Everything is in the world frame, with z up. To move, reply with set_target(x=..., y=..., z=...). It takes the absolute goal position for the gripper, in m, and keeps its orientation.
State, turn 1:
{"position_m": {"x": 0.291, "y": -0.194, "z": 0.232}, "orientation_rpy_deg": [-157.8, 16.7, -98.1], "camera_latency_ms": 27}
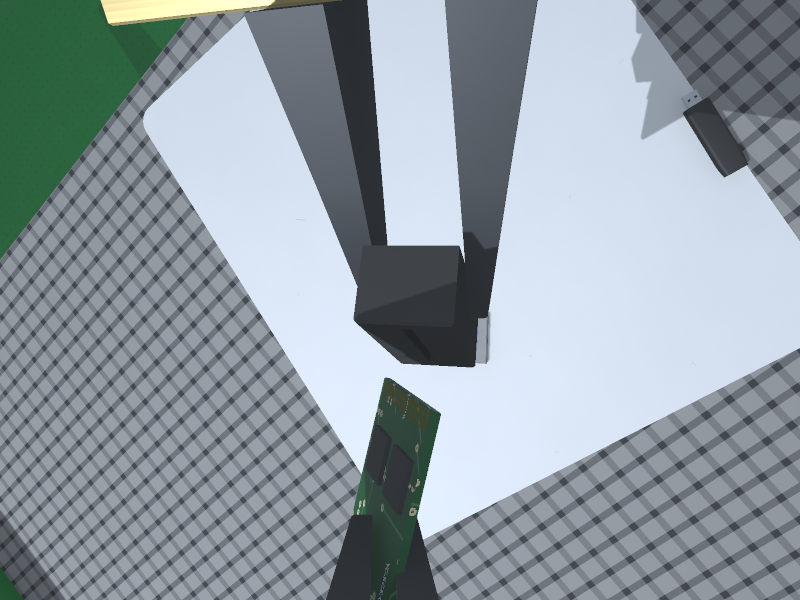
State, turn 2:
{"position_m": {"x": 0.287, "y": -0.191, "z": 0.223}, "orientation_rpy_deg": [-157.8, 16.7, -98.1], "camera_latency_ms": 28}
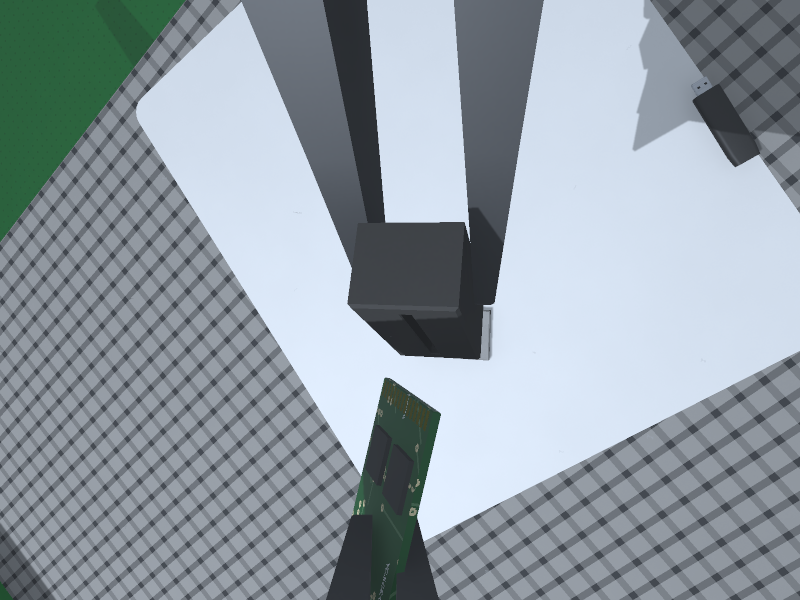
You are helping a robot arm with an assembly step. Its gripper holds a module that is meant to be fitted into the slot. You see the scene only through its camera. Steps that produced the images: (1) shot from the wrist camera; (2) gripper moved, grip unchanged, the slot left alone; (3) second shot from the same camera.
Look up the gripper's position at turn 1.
{"x": 0.291, "y": -0.194, "z": 0.232}
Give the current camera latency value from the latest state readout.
28 ms
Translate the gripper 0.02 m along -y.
set_target(x=0.287, y=-0.211, z=0.223)
